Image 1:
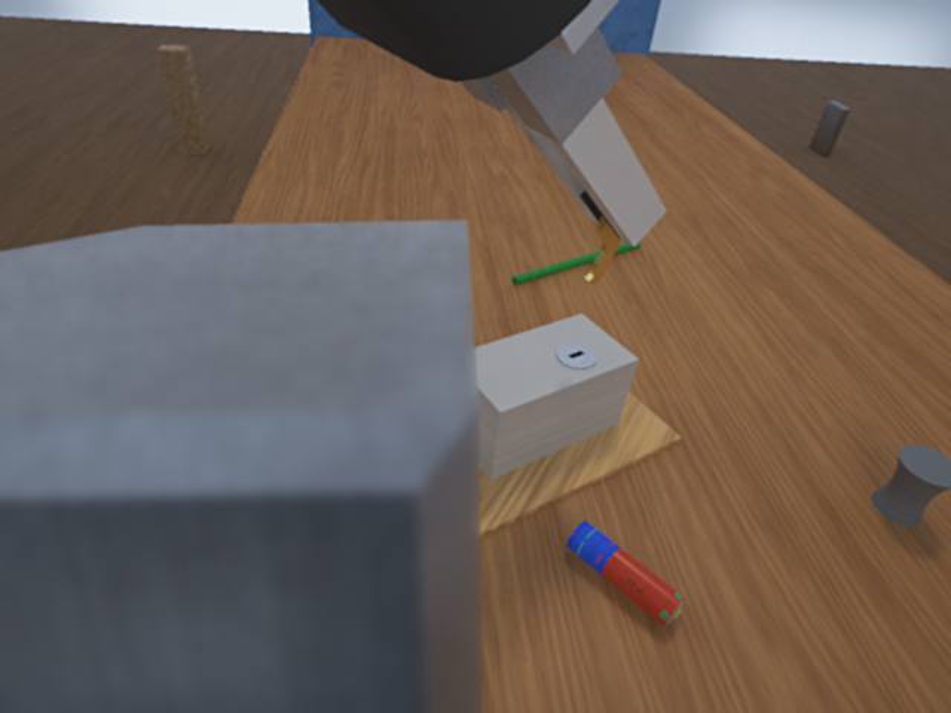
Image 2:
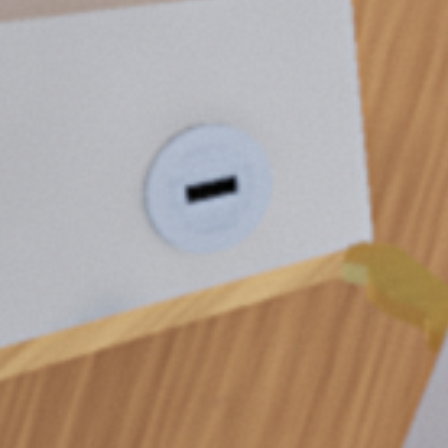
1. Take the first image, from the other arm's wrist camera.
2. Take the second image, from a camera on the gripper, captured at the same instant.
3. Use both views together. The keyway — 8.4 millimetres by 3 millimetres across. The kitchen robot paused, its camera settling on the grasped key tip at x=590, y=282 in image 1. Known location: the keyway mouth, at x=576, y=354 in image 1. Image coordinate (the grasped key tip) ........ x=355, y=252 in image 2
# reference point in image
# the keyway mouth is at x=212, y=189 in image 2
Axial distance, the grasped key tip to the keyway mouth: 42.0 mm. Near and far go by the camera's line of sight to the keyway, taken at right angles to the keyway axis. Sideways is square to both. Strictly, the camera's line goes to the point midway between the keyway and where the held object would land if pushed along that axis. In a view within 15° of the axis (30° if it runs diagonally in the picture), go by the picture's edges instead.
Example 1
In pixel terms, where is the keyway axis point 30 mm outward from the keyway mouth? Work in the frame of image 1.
x=587, y=304
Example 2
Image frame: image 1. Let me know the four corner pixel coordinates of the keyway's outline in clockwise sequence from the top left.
x=567, y=355, x=581, y=350, x=584, y=354, x=571, y=358
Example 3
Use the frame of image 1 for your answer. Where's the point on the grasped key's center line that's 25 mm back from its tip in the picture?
x=612, y=240
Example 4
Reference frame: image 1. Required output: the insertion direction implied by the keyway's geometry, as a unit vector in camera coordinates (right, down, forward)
[-0.07, 0.78, 0.62]
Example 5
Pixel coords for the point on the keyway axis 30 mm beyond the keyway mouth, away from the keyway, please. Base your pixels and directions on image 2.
x=313, y=232
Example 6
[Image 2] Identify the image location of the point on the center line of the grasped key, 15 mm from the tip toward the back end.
x=424, y=307
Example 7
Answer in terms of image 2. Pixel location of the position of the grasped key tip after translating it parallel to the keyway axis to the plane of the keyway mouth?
x=206, y=188
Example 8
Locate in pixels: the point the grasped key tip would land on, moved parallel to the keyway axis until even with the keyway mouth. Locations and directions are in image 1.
x=574, y=354
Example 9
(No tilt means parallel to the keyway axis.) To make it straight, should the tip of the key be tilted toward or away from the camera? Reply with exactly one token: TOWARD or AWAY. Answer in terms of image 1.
TOWARD
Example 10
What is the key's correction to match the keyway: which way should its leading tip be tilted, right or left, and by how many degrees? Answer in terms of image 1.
Right, 11 degrees
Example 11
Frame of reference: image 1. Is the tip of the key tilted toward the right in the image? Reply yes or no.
no
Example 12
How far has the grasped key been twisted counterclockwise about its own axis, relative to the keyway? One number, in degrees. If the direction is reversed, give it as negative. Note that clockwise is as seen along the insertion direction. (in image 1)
0
